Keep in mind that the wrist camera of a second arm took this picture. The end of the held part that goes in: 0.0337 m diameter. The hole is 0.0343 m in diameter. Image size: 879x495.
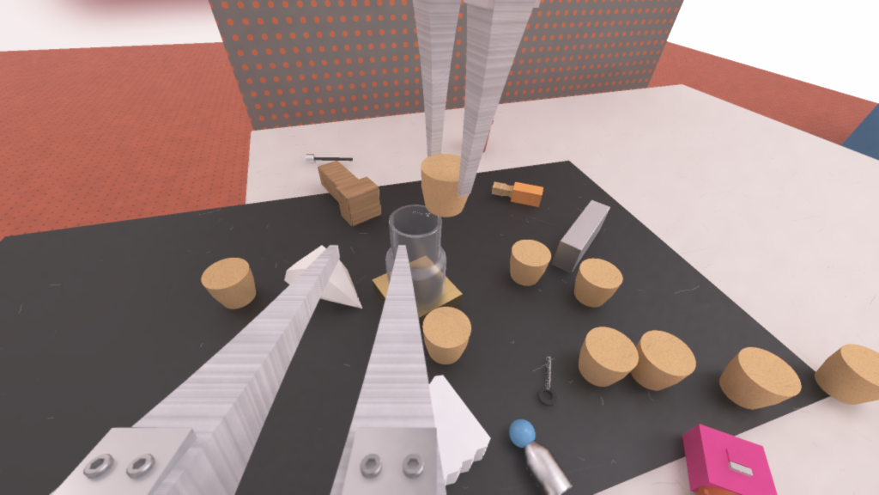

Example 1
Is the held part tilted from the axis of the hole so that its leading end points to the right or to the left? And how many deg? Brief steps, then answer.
Leading end at (444, 205)
30 mm back along its center line: (447, 168)
If it were straight, that would be at (446, 168)
The difference has a component of 1.5 px to the right
At about 1.51 px/mm, that's 1.5 / 1.51 = 1.0 mm
Its back end leans asin(1.0 / 30) = 2° that way, so its leading end points to the left
Final answer: left, 2°

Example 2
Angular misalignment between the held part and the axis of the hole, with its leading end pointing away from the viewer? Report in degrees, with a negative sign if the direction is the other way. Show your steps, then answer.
If it were straight, the held part would be seen about 54° from end-on
It's seen about 54° from end-on
Its back end leans 54 - 54 = 0°
Final answer: 0
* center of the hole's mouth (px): (415, 219)
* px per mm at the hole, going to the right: 1.4
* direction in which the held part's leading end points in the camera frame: [-0.07, 0.73, 0.68]
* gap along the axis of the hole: 11.8 mm
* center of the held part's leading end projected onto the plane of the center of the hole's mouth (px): (443, 218)
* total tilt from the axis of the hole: 2°
